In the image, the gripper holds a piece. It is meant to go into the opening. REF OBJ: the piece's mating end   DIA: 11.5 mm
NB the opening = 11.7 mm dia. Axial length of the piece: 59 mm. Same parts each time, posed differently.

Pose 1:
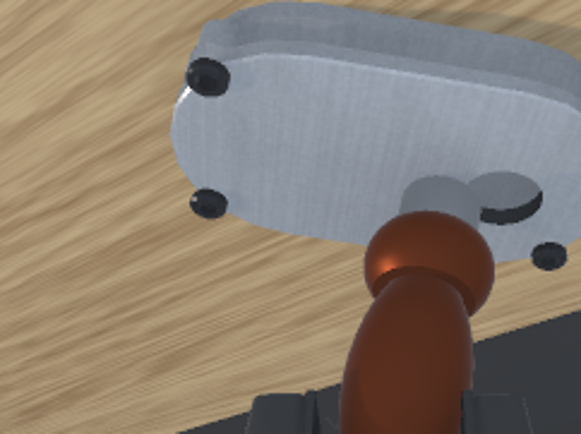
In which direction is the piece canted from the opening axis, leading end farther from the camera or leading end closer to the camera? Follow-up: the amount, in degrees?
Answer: 1° farther
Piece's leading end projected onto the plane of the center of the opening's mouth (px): [441, 197]

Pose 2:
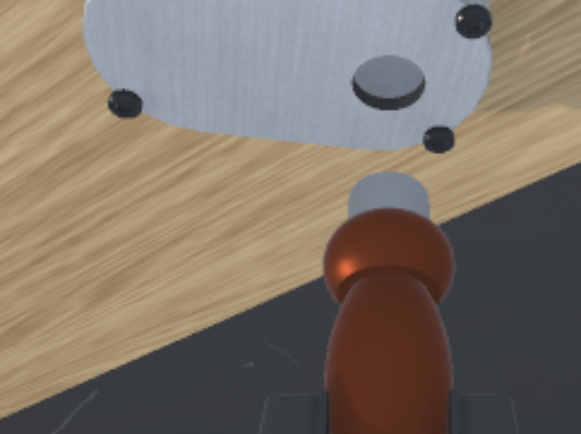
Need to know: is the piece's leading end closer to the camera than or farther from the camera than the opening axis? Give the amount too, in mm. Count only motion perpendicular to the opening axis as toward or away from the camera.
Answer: 0 mm
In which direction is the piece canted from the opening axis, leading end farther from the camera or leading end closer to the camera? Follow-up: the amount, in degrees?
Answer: 0°
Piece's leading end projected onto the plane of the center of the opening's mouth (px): [388, 83]

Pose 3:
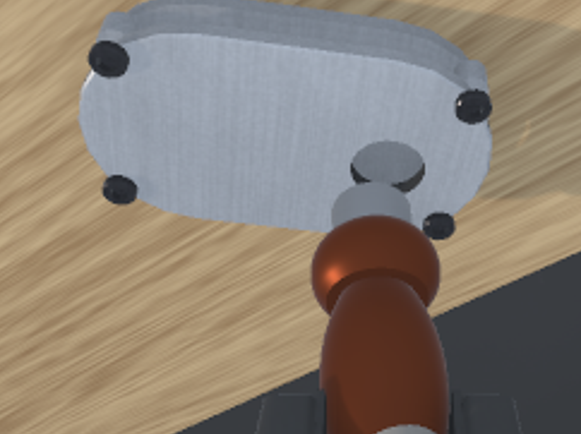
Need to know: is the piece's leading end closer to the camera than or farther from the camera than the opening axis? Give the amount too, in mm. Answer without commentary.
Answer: 3 mm closer
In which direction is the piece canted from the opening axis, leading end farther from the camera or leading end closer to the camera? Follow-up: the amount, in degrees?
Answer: 2° closer
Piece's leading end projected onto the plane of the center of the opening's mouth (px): [372, 155]

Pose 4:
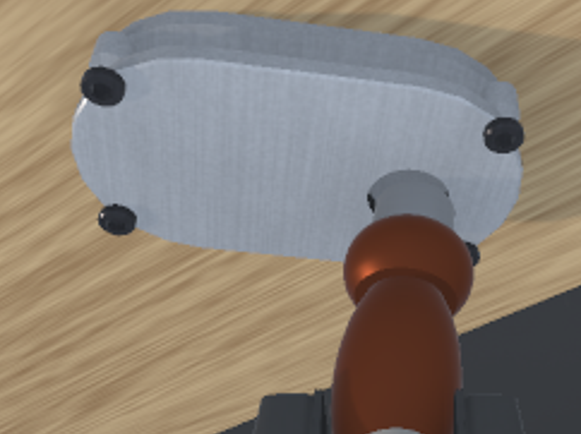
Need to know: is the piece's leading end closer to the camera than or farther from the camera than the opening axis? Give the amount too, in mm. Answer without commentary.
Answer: 1 mm farther
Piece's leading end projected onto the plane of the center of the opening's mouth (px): [415, 204]

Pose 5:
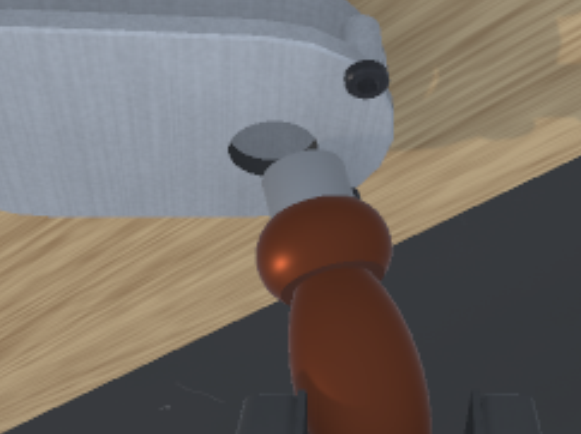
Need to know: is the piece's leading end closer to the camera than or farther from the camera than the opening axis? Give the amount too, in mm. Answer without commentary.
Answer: 3 mm farther
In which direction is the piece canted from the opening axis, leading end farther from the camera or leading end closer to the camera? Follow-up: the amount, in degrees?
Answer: 7° closer
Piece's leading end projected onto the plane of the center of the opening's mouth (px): [302, 164]
